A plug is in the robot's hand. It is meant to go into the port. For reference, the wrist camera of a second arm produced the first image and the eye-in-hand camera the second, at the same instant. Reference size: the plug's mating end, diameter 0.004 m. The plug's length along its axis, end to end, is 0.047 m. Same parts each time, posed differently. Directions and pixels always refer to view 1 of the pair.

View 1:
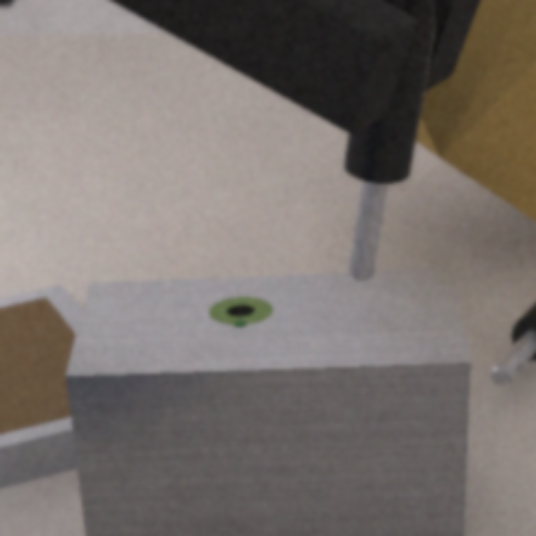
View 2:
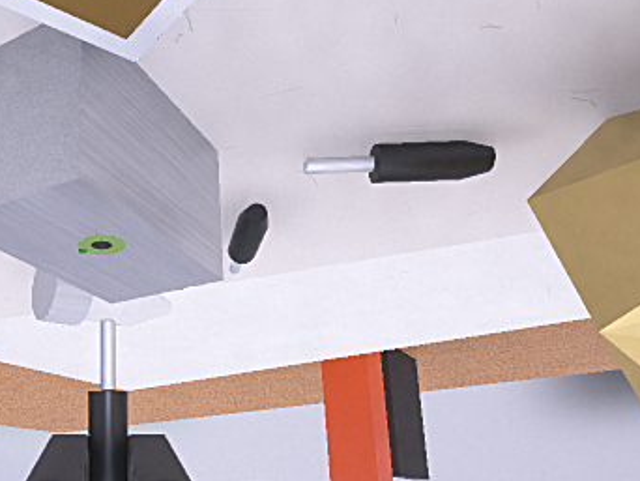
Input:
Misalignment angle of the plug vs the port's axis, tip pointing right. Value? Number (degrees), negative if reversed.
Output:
-7.9

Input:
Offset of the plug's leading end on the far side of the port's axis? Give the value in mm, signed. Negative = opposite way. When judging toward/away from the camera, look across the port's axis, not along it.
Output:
-11

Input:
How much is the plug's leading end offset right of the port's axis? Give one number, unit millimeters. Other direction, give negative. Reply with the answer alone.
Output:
19

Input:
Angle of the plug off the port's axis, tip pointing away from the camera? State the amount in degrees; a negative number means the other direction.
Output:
5.0
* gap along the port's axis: 10 mm

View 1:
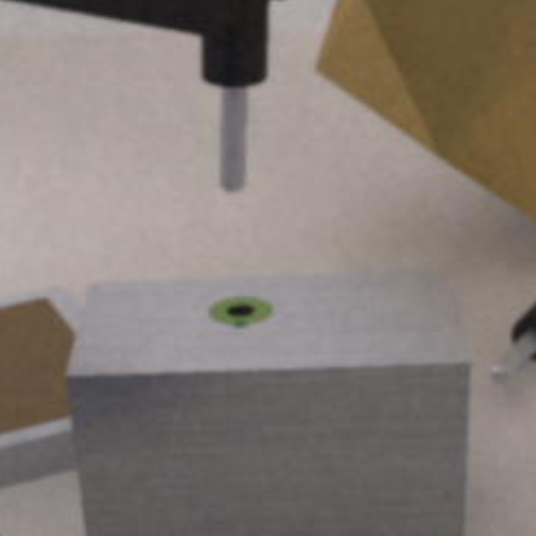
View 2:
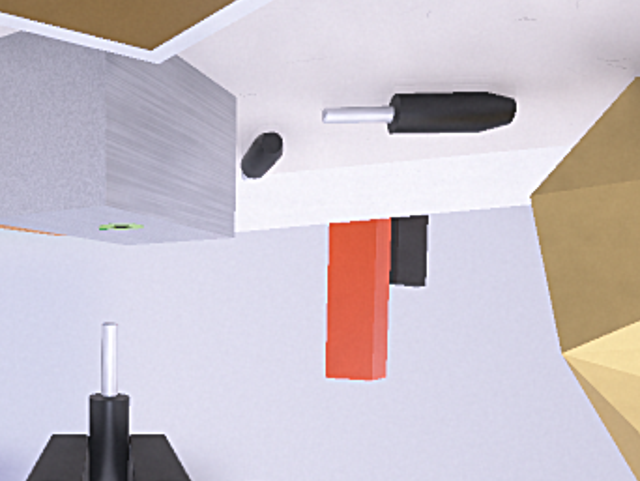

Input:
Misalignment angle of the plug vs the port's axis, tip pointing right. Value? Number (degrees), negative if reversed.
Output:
-3.6

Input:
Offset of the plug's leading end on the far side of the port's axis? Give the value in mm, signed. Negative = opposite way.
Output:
-3

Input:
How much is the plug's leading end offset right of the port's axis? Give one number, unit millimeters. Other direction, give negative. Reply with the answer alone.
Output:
0

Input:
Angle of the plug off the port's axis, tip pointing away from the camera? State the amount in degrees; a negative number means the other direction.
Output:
3.4
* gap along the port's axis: 22 mm

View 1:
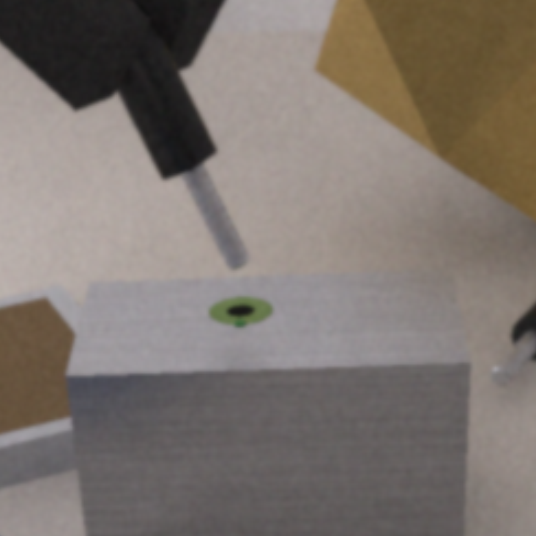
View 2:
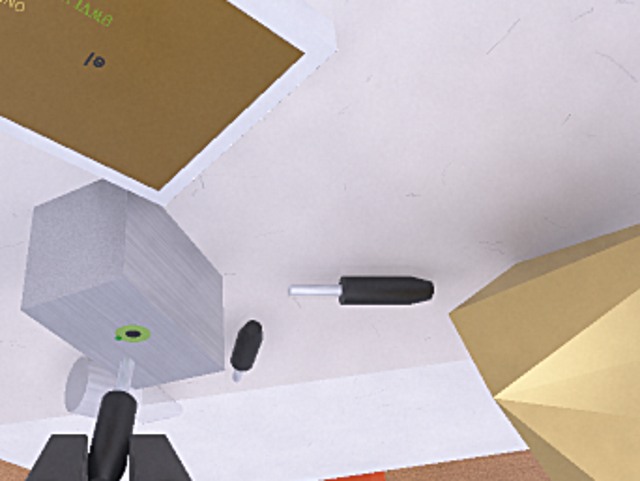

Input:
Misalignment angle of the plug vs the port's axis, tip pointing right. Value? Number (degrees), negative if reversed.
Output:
23.4

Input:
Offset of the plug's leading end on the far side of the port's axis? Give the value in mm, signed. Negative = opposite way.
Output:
-2

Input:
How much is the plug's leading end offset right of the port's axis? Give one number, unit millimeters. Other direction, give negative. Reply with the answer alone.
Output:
0

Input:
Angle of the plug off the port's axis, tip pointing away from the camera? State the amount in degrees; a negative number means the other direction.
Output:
-9.6
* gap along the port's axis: 9 mm

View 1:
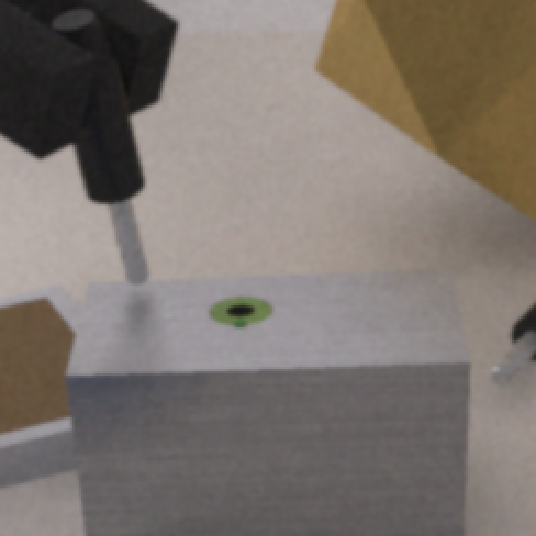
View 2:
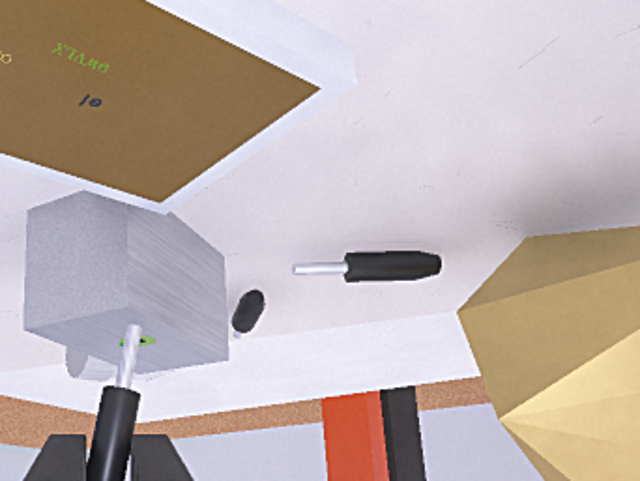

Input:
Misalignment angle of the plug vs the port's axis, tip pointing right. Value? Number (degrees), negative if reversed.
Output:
7.3

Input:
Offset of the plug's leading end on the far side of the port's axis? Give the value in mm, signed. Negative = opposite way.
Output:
11

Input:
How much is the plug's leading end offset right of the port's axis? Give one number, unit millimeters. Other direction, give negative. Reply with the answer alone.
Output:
-17

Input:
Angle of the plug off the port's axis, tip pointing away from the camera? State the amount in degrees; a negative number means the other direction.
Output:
8.5
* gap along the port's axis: 2 mm

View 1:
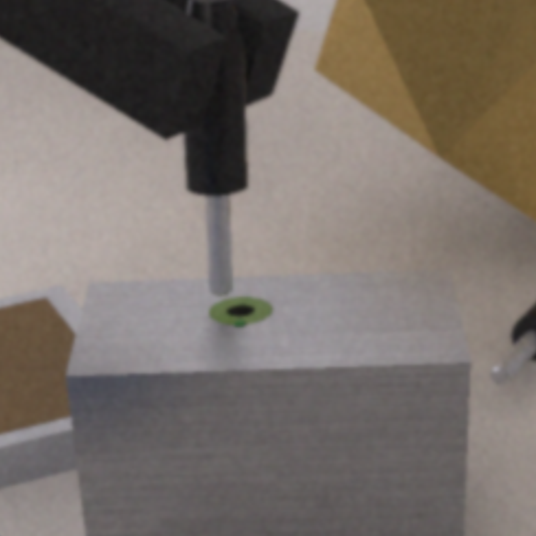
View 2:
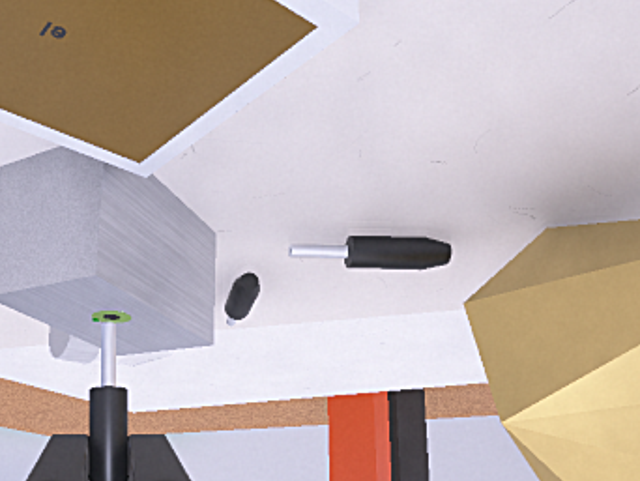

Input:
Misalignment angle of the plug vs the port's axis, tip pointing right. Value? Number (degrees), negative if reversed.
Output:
-1.1

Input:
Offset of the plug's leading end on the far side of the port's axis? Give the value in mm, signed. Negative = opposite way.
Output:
1

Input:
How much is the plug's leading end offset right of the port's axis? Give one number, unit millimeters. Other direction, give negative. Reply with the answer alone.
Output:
-3

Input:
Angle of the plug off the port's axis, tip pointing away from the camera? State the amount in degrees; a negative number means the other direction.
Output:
-3.3
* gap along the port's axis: 3 mm
